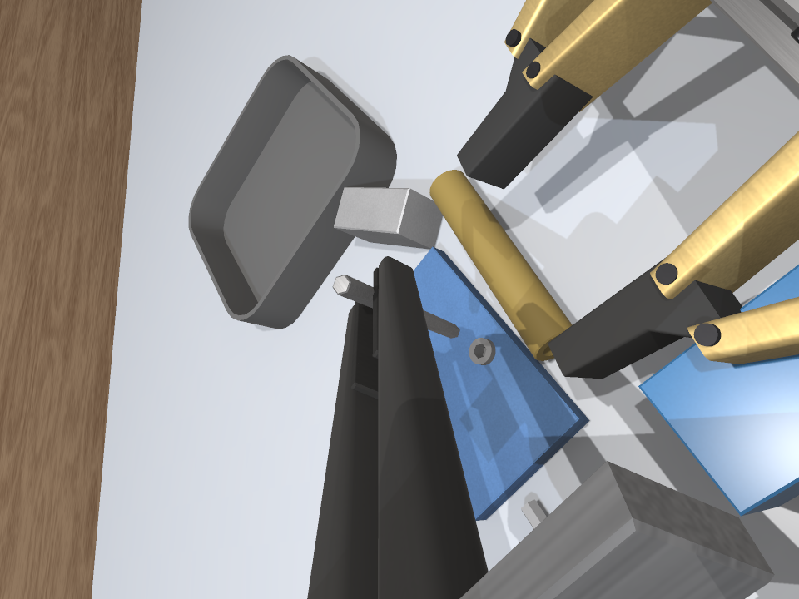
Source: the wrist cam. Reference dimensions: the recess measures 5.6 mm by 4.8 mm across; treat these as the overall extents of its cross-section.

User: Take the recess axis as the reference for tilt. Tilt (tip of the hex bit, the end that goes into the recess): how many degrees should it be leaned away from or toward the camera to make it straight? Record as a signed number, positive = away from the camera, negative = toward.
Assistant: -17°
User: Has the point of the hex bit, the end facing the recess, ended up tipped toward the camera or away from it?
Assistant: Away from it
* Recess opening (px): [480, 350]
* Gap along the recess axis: 18.7 mm
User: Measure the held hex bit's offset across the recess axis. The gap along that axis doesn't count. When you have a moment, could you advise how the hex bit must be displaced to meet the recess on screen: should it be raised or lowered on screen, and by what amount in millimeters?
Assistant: Lowered, 3.9 mm
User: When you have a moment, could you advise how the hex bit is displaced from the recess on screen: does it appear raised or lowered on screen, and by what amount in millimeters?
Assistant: Raised, 3.9 mm
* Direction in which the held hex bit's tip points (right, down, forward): [0.42, 0.19, 0.89]
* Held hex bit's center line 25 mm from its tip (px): [425, 319]
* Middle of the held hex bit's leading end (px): [453, 331]
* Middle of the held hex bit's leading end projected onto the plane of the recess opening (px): [485, 340]
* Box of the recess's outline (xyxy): [473, 343, 486, 358]
